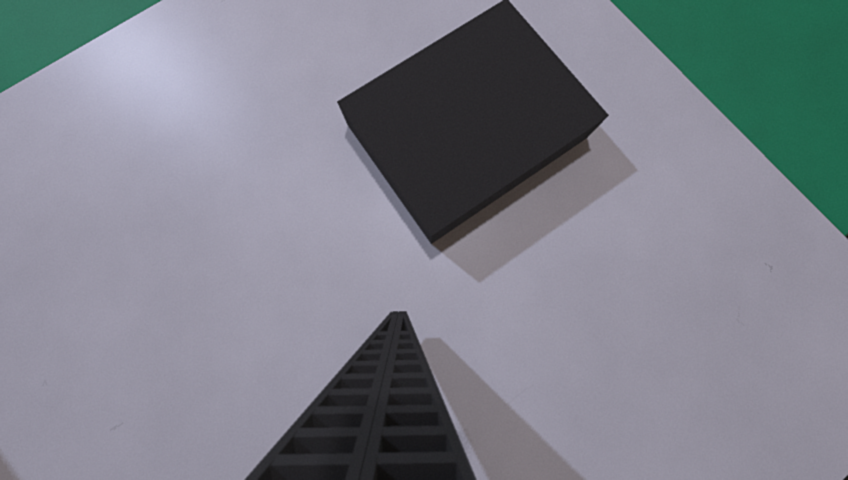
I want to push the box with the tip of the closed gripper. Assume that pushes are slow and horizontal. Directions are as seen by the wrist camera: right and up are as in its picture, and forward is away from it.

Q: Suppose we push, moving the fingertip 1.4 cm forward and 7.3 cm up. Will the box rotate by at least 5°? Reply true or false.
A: true

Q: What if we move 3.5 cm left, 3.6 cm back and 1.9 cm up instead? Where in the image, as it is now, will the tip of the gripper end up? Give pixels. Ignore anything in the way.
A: (274, 283)
